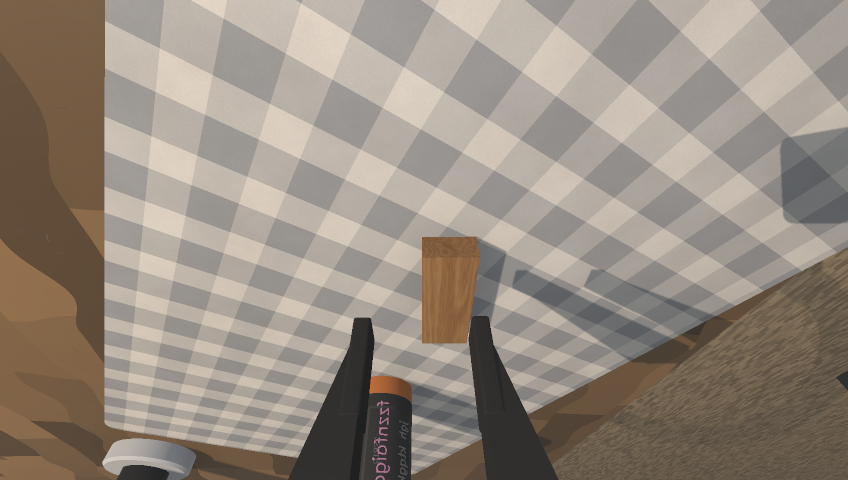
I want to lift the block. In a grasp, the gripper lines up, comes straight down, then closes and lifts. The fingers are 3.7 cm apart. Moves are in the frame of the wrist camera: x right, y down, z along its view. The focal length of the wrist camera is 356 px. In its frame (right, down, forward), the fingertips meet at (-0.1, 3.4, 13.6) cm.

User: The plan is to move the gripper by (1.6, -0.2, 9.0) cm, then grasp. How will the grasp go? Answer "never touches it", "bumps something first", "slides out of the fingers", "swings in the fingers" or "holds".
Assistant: holds

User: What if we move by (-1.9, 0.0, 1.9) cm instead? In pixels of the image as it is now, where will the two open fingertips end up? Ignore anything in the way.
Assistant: (336, 318) and (421, 317)

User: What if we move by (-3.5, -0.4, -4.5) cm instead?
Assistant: (210, 357) and (355, 356)

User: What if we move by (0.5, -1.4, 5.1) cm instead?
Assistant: (397, 277) and (467, 277)

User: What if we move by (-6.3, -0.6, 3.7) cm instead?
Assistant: (253, 298) and (329, 297)

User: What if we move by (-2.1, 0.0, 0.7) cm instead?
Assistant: (324, 324) and (416, 323)

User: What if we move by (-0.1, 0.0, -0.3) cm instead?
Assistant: (369, 331) and (468, 330)

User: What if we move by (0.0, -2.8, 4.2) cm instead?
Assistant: (385, 252) and (459, 251)

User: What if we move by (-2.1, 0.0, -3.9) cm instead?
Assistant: (276, 365) and (412, 363)
